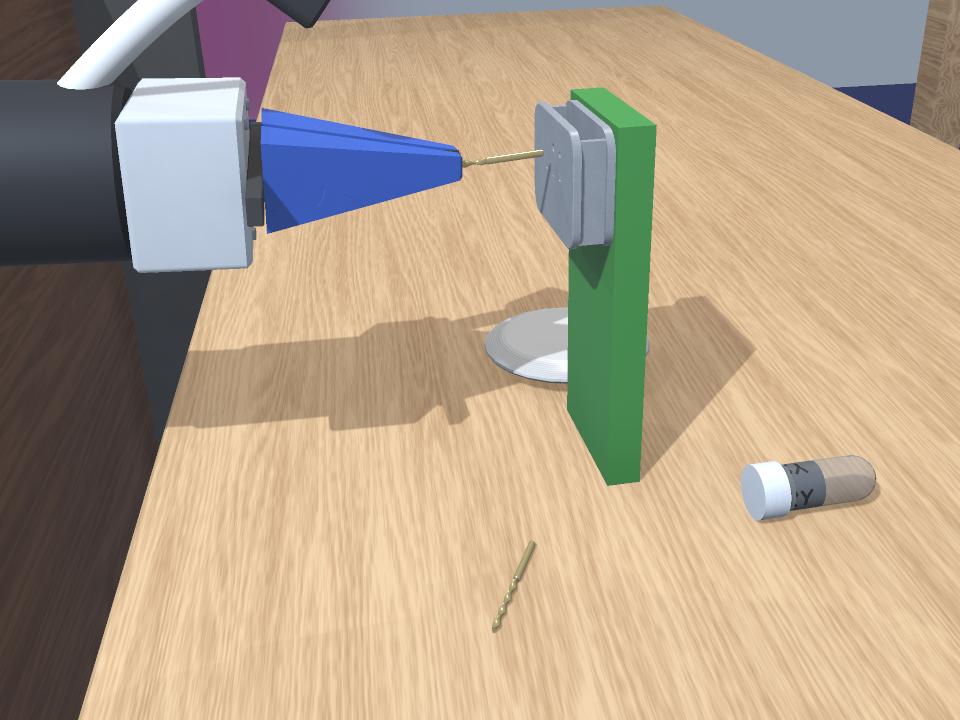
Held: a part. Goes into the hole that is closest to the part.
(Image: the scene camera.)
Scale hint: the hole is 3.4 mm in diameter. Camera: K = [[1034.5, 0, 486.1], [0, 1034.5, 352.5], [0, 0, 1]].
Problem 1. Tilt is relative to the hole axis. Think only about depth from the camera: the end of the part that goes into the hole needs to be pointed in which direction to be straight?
Toward the camera
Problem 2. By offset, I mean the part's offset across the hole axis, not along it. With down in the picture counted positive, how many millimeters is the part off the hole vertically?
1.9 mm
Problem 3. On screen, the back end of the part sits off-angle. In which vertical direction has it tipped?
Down
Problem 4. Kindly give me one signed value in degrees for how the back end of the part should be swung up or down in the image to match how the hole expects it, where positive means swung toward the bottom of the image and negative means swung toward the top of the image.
-4°
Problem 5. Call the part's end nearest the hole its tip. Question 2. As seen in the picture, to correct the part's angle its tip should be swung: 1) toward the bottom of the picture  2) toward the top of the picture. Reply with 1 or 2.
1
